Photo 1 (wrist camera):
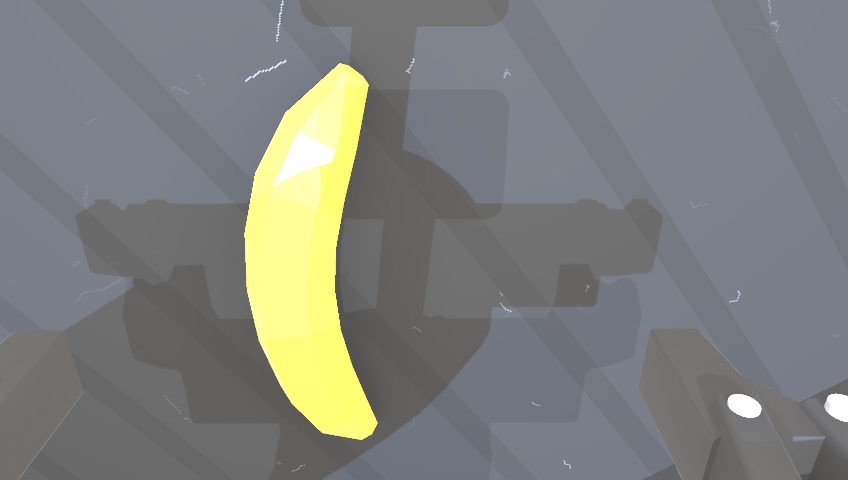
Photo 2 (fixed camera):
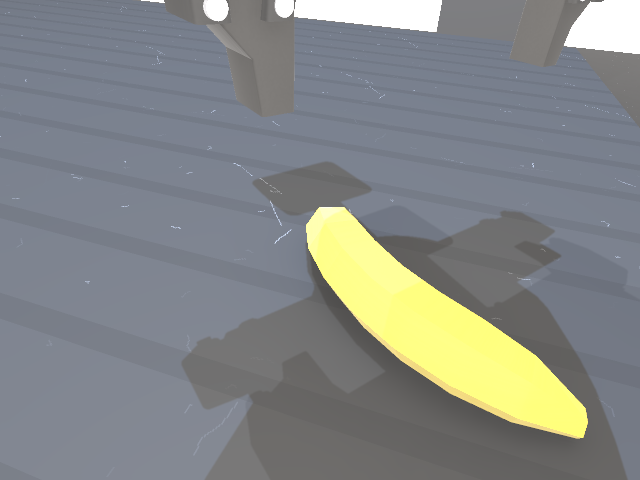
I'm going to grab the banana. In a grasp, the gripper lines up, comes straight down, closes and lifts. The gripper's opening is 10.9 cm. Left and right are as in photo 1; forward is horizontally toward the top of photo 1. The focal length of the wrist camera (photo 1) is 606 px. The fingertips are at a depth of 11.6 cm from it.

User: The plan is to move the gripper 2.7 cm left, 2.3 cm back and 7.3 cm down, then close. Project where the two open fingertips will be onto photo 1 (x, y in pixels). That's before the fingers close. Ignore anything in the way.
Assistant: [123, 276] and [469, 275]

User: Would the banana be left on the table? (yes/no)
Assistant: no
